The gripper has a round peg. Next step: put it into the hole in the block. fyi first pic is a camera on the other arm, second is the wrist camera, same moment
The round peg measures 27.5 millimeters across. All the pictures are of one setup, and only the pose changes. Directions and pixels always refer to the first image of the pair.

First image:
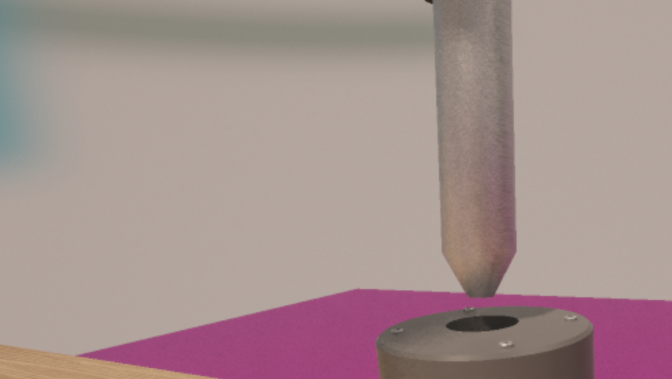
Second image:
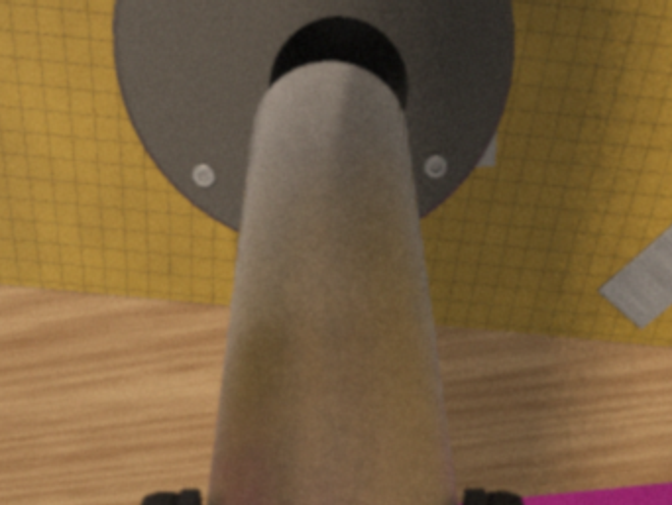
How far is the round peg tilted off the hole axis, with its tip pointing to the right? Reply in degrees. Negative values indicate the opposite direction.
-2.5
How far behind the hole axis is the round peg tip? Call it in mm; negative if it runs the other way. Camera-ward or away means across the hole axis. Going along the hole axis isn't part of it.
-2
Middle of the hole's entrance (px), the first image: (482, 323)
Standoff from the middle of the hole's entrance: 11 mm

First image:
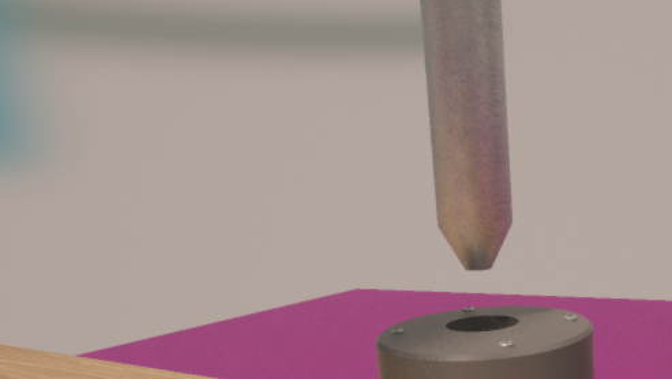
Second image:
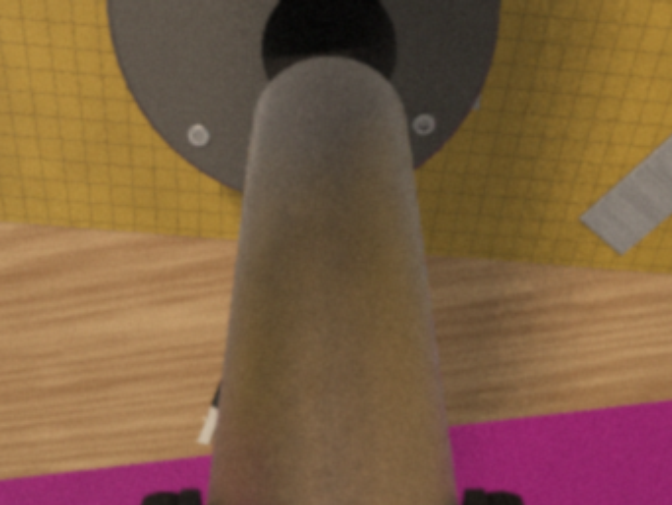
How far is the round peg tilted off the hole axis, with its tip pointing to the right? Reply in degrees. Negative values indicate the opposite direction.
-0.4
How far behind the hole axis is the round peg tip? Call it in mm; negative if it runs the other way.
0
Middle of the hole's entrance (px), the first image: (482, 323)
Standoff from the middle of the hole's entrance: 21 mm

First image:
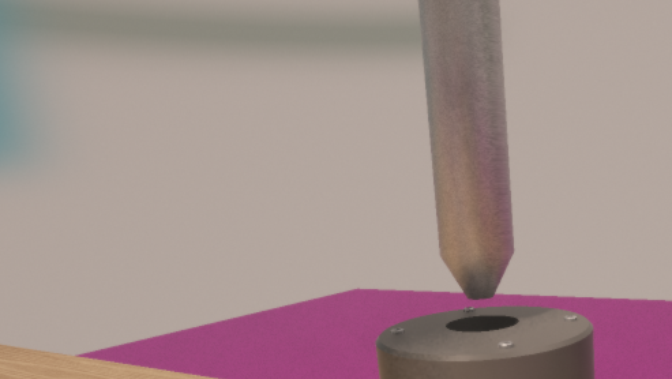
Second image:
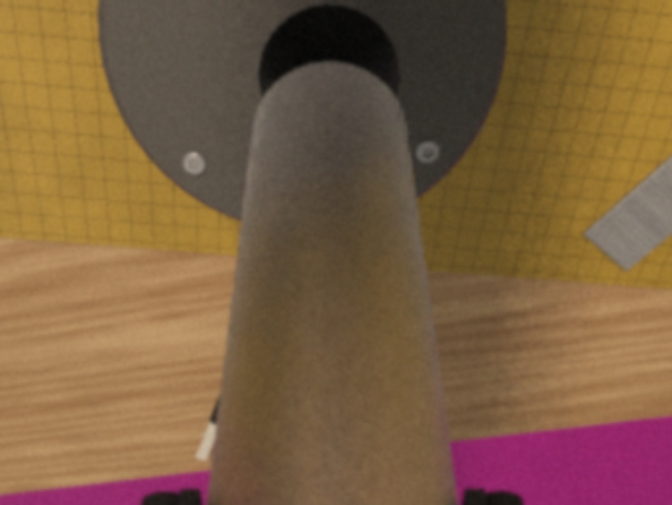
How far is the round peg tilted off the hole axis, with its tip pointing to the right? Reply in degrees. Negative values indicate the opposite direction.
0.0
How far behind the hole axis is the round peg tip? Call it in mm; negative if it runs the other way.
0
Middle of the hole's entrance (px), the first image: (482, 323)
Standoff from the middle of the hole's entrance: 10 mm

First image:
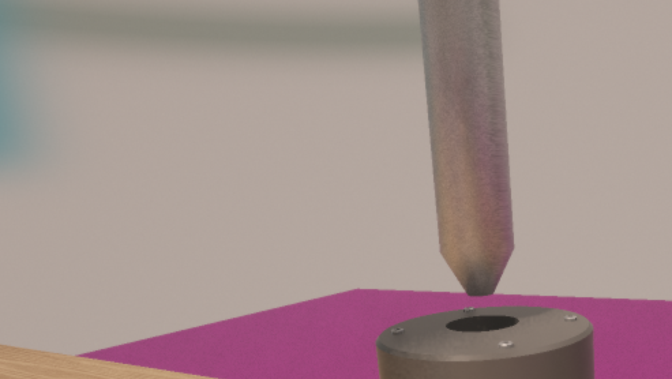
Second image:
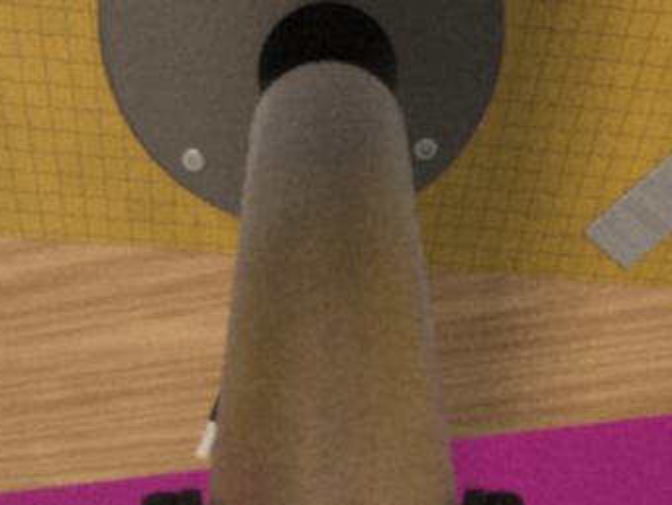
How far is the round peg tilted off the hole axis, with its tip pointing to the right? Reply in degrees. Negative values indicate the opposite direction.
0.1
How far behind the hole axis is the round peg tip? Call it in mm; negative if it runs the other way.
0
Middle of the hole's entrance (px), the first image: (482, 323)
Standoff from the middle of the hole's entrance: 11 mm

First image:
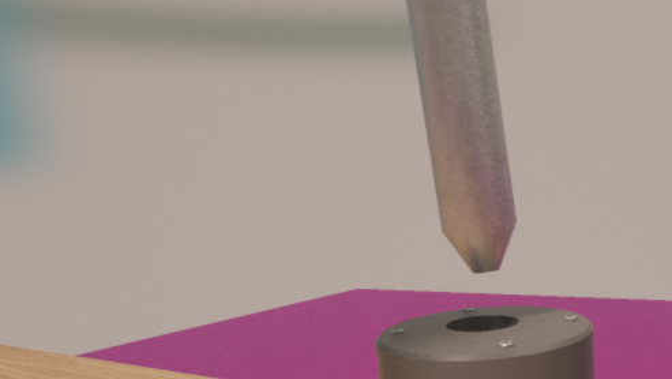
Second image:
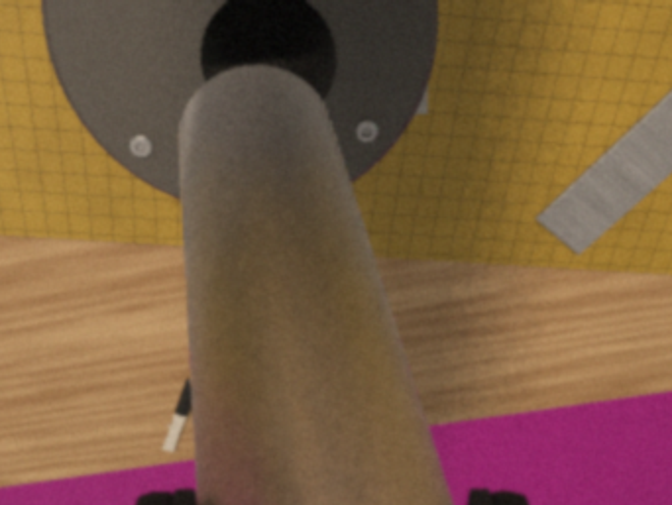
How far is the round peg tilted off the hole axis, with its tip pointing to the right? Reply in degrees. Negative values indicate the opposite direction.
4.4
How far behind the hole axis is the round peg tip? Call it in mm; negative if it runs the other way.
-2
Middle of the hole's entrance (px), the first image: (482, 323)
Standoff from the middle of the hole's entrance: 20 mm

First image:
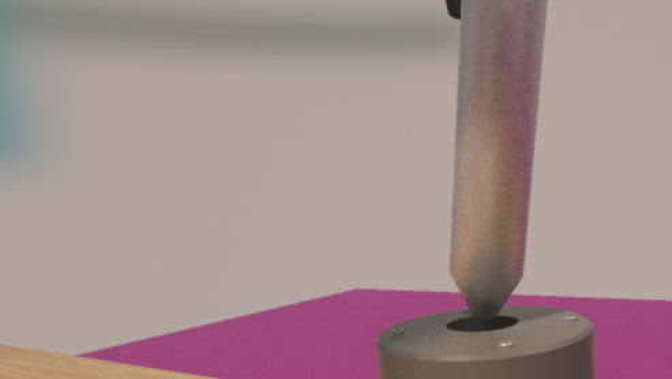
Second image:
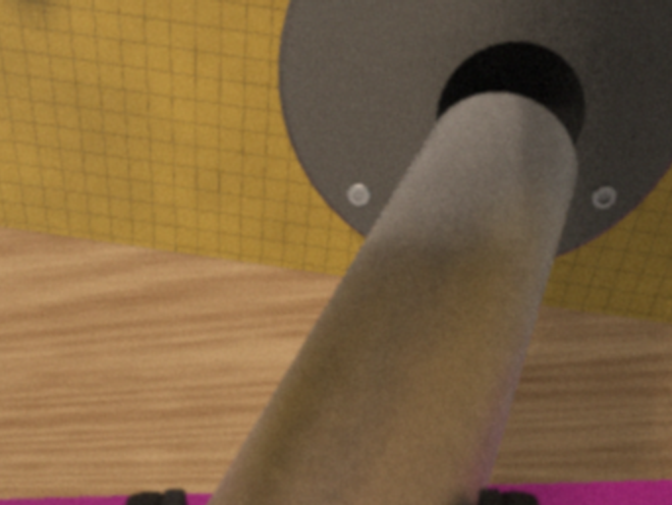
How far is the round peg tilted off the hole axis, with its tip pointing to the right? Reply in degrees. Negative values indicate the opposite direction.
-7.4
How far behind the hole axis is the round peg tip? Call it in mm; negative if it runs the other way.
2
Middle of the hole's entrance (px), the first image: (482, 323)
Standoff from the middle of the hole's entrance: 3 mm
